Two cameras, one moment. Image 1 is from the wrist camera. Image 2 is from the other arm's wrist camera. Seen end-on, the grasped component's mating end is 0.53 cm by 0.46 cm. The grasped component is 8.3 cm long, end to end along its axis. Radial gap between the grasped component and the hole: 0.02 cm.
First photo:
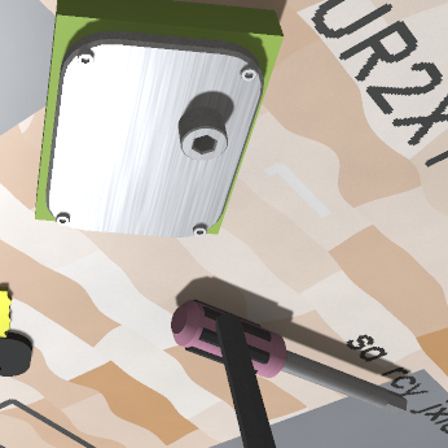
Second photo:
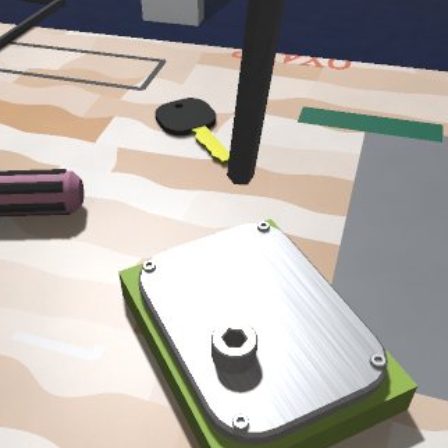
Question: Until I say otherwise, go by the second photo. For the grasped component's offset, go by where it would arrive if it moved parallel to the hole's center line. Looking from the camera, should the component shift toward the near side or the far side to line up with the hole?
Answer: Near side

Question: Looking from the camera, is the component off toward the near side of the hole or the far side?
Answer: Far side

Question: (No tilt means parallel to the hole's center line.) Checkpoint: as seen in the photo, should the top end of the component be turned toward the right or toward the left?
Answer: left

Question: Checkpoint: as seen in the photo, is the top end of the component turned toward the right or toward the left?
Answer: right

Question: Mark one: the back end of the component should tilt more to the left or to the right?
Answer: left

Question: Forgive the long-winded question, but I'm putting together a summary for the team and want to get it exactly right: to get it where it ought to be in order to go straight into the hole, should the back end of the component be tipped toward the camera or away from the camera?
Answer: Away

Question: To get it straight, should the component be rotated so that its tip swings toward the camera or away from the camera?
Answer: Toward the camera

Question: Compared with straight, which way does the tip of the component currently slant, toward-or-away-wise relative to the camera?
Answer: Away from the camera
